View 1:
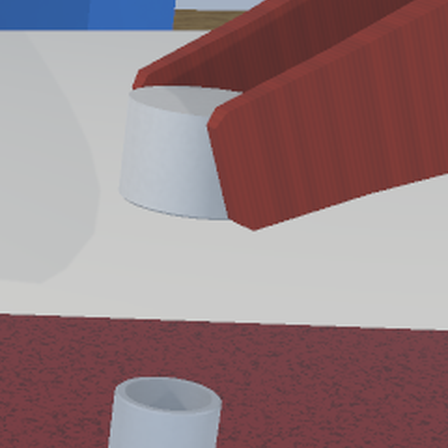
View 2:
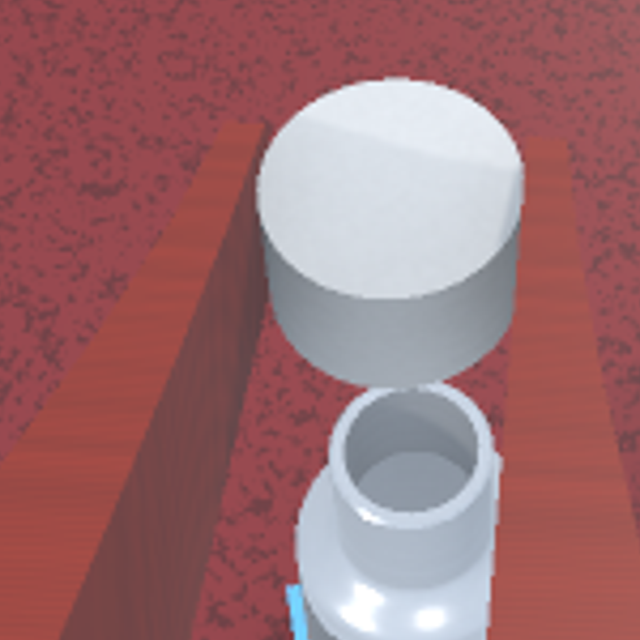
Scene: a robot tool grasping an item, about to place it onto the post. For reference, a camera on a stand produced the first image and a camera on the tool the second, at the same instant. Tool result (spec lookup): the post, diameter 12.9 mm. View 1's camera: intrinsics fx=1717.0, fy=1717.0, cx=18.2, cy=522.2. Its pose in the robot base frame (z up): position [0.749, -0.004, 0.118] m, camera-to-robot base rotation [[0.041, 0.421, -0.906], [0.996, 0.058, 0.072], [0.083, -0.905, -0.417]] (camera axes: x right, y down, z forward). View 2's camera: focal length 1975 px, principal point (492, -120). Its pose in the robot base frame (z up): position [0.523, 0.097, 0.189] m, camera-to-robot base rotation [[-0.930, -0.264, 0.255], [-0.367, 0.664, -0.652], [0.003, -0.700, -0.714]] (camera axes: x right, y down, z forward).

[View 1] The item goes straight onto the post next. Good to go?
Yes. It's lined up and straight, so slide it straight on.
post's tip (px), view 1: (168, 394)
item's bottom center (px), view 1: (194, 200)
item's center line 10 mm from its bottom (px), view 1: (205, 112)
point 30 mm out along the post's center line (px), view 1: (200, 146)
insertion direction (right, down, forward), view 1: [-0.08, 0.91, 0.42]
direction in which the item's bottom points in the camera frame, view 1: [-0.08, 0.91, 0.42]
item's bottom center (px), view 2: (396, 279)
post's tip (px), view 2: (411, 449)
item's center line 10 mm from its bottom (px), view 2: (391, 194)
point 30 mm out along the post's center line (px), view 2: (399, 229)
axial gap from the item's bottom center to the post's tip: 23.9 mm
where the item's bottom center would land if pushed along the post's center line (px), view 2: (406, 448)
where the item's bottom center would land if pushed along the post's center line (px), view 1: (169, 395)
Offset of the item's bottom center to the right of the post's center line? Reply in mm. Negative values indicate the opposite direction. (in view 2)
-0.4
